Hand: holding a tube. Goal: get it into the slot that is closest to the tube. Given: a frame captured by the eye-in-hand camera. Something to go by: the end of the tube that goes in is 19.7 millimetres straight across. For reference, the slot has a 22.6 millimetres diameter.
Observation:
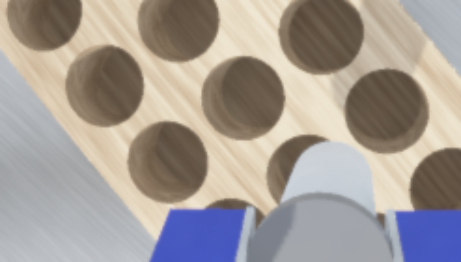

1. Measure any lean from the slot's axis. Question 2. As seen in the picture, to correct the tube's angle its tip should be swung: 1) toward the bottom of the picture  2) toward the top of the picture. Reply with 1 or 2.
1
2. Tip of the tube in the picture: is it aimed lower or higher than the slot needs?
higher
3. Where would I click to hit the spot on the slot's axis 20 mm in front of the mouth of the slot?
(303, 188)
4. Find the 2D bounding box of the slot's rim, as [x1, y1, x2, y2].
[266, 134, 350, 218]
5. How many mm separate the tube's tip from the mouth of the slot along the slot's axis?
Can't tell exactly when looking along the axis: roughly 0 to 24 mm. A side view would settle it.
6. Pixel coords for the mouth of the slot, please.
(308, 176)
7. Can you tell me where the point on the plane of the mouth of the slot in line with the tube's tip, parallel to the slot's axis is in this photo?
(334, 169)
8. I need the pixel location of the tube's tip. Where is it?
(332, 180)
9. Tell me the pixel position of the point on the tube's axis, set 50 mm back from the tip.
(325, 228)
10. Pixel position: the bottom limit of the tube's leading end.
(332, 215)
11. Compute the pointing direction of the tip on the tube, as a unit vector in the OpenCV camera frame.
[0.05, -0.12, 0.99]
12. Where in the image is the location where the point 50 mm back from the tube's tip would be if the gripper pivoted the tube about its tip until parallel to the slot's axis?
(324, 221)
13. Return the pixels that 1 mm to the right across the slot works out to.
3.7
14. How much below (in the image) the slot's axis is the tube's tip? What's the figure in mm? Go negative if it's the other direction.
-2
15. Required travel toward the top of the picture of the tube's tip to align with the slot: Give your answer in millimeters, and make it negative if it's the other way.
-2
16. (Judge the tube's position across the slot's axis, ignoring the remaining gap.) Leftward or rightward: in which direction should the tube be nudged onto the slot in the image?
Leftward
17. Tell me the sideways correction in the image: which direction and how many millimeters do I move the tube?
Left, 7 mm
